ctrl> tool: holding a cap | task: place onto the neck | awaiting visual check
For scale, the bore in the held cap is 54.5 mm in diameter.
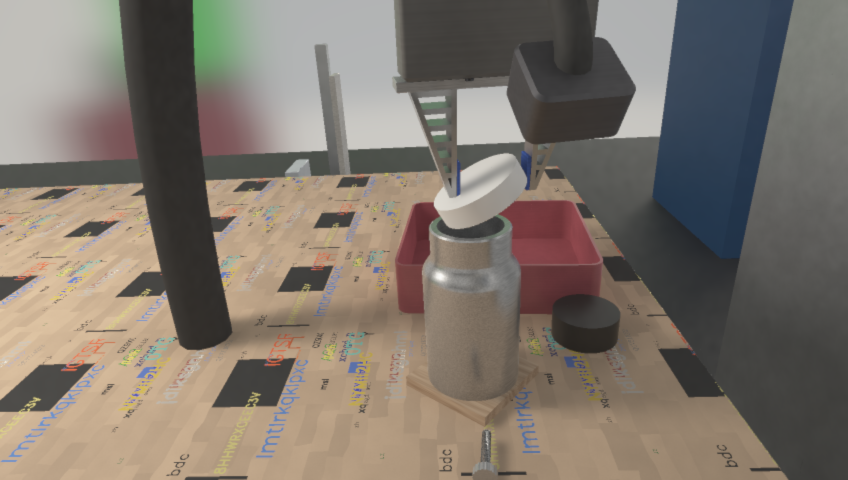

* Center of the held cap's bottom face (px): [485, 199]
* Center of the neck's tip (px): [470, 224]
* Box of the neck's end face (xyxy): [430, 210, 510, 240]
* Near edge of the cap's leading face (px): [488, 219]
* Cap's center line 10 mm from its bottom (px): [477, 187]
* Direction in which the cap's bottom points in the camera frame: [0.53, 0.76, 0.38]
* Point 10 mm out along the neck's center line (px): [470, 210]
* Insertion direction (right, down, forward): [0.05, 0.91, 0.40]
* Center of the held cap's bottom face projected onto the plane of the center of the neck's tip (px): [485, 222]
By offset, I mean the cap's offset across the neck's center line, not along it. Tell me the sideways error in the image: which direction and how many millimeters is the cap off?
Right, 9.6 mm
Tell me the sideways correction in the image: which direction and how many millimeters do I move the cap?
Left, 9.6 mm
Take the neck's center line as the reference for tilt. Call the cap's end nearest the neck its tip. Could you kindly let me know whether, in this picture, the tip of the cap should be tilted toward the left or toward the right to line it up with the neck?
The tip should be tilted toward the left.
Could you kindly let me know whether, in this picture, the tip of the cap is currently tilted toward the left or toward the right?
The tip is tilted toward the right.
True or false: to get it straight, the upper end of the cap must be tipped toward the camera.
False
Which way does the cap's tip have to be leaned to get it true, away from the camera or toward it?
Toward
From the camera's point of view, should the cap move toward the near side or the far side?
Toward the near side.
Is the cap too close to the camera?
No.
